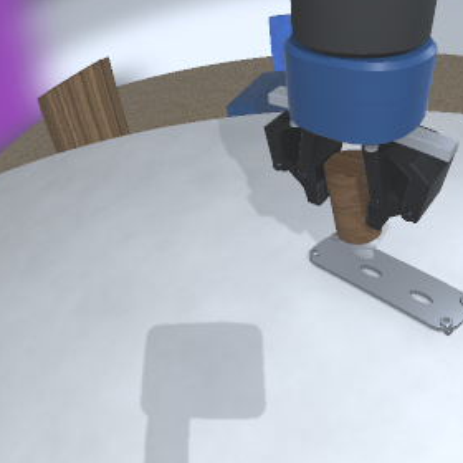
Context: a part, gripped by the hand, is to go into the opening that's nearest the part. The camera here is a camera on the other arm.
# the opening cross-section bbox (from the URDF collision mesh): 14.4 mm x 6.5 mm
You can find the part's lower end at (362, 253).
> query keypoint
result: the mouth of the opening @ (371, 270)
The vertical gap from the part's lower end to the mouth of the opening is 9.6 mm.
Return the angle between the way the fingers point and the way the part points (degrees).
9°
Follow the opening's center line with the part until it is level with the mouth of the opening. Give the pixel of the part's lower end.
(363, 266)
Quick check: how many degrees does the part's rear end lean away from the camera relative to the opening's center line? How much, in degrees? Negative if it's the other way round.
-6
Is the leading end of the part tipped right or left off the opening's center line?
Right
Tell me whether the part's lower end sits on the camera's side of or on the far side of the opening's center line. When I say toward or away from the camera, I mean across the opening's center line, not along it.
Far side
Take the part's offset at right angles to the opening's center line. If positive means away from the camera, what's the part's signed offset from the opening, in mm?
+4 mm
